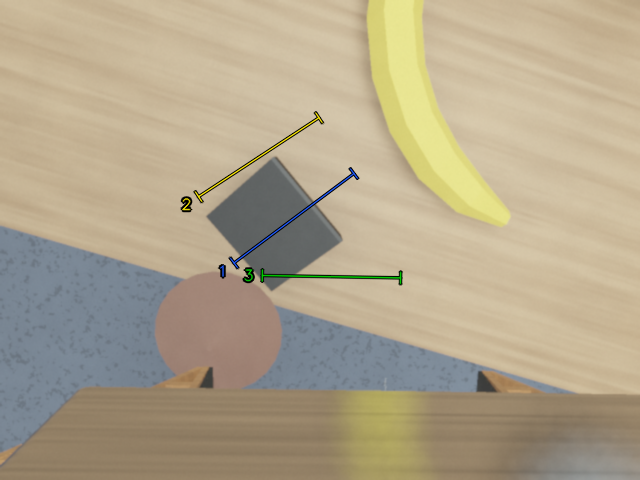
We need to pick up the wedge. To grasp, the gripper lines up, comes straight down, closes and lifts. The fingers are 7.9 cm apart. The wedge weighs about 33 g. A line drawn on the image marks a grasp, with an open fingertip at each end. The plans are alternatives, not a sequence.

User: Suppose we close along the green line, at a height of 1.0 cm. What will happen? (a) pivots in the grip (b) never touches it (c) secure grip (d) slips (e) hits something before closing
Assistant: d

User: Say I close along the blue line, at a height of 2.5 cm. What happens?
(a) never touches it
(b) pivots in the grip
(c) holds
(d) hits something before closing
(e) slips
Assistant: a
